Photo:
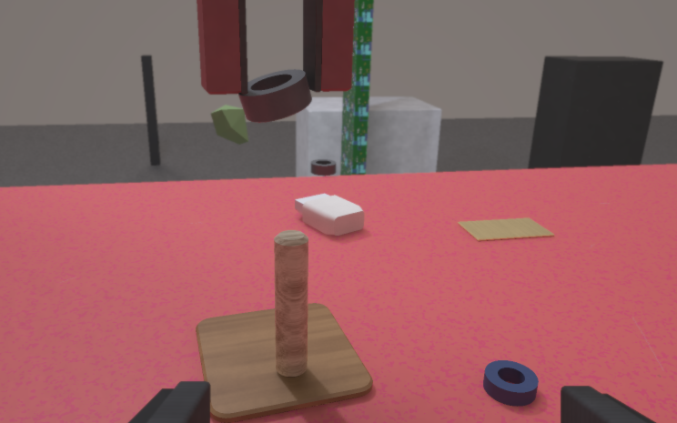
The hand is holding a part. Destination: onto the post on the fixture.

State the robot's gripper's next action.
Tilt the part's back end 16 degrees to the right and 9 degrees further from the camera, pivoting on its bottom. Move the part 3.5 mm to the right and 4.7 mm nearer to the camera. Then push it straight on.
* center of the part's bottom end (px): (279, 108)
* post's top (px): (291, 234)
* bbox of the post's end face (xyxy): [278, 230, 304, 240]
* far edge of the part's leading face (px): (278, 98)
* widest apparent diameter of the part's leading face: 69 px
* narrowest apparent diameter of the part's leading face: 21 px
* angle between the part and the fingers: 18 degrees
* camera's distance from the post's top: 16.8 cm
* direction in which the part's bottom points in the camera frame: [0.24, 0.84, 0.48]
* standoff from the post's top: 38.4 mm
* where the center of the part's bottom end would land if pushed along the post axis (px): (280, 229)
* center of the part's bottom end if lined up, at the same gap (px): (291, 111)
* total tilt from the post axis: 18 degrees
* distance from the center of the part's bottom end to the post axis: 5.9 mm
